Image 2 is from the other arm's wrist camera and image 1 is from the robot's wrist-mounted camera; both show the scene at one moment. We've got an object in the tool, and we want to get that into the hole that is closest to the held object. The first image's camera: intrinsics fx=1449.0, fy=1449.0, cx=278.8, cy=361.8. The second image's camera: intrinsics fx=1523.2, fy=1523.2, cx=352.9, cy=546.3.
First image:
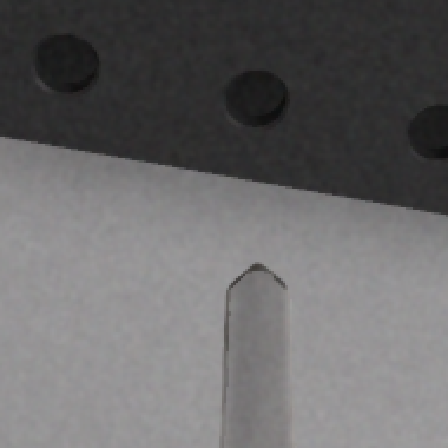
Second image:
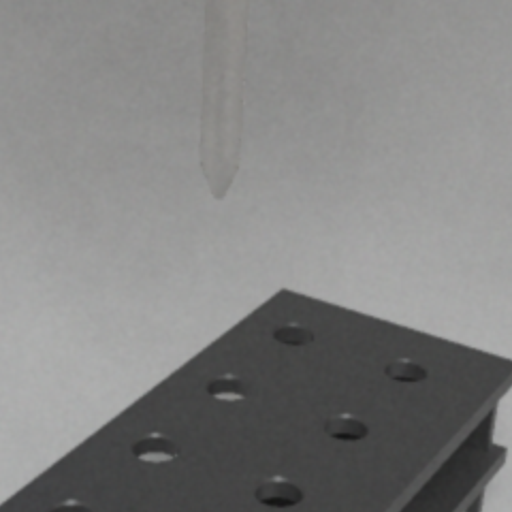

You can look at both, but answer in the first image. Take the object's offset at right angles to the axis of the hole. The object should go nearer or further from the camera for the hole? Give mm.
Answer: Nearer, 4 mm.

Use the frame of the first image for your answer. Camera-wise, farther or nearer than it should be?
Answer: Farther

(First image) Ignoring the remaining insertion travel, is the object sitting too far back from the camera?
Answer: Yes.
